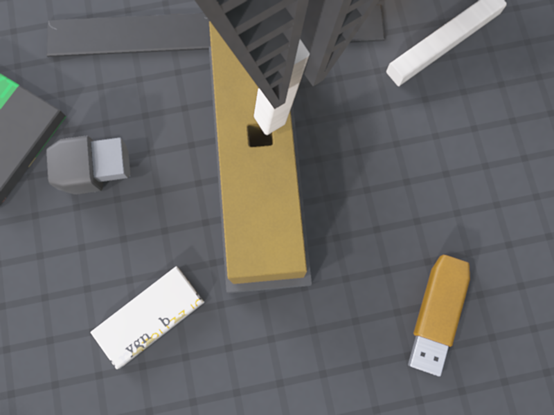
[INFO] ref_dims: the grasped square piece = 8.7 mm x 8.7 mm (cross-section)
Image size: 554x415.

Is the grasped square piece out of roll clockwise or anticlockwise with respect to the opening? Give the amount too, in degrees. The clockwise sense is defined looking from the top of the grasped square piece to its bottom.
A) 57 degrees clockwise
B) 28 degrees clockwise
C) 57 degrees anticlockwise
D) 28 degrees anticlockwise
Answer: D
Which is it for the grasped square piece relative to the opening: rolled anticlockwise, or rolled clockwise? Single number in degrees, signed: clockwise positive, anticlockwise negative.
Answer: -28
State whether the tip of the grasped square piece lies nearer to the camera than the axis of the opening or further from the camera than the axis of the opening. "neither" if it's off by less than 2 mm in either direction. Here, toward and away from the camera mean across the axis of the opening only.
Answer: further
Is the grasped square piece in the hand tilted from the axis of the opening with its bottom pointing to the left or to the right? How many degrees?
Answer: 5 degrees left
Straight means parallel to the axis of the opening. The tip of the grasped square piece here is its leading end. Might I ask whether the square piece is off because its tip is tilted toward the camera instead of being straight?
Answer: No
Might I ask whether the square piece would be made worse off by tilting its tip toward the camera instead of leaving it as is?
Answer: No
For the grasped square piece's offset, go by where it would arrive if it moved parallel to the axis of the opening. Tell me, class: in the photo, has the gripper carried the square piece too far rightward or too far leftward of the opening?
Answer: It has carried it too far rightward.
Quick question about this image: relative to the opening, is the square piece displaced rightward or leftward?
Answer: It's displaced rightward.
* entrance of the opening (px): [260, 134]
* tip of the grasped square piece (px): [269, 119]
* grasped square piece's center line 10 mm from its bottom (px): [272, 110]
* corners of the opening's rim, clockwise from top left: [247, 124], [271, 122], [273, 145], [248, 147]
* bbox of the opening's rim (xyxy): [247, 122, 273, 147]
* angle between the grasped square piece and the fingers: 6 degrees
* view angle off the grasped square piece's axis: 18 degrees
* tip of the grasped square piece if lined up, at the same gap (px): [259, 127]
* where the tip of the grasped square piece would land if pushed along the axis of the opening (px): [270, 126]
